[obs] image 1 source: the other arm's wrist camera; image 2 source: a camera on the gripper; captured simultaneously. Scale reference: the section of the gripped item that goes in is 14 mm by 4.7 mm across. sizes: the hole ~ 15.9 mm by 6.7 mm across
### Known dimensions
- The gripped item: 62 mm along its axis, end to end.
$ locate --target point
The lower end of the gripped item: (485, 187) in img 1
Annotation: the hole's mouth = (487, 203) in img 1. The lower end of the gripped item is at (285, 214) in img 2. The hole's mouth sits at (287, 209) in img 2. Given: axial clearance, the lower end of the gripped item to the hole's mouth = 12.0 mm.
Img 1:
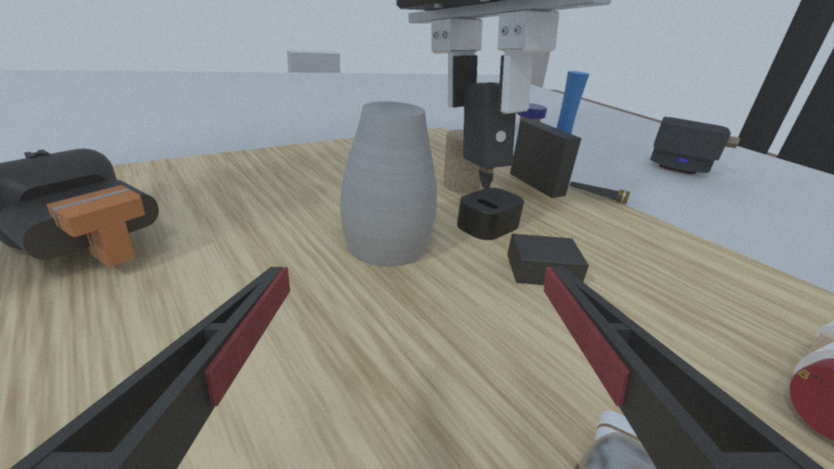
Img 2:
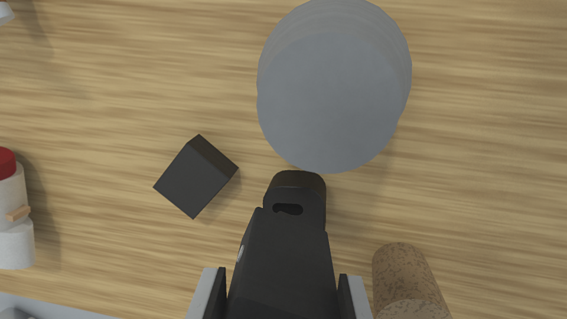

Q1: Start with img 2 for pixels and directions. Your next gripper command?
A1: Tilt the gripped item's back end 8 degrees left and 3 degrees to the far side, pivoting on its leading end. Twist it 25 degrees counterclockwise, as seen from its back end. Move the gripped item 4.5 mm to the far side. Then slide it straight in.
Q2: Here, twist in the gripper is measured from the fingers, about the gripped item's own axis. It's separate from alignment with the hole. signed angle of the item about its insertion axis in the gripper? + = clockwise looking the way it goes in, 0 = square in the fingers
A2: +20°
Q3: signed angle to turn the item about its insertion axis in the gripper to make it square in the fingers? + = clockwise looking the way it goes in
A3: -20°
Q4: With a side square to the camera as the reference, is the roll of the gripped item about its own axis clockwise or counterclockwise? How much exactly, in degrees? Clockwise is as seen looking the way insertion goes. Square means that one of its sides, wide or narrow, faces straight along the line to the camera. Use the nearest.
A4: 20 degrees clockwise
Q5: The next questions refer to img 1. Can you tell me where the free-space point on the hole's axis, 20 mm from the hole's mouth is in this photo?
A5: (492, 175)
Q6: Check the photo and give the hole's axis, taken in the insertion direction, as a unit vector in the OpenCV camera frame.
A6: [-0.08, 0.87, 0.49]
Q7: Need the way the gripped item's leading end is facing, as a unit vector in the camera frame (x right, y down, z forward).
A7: [0.02, 0.92, 0.40]
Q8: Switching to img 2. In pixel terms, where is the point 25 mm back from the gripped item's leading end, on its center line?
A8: (283, 249)
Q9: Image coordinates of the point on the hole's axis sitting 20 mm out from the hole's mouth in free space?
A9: (280, 232)
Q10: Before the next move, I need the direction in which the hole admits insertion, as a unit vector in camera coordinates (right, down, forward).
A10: [0.17, -0.38, 0.91]
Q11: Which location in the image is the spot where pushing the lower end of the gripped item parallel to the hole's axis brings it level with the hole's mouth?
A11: (289, 201)
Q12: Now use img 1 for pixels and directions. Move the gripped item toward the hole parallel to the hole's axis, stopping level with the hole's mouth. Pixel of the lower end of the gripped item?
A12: (482, 205)
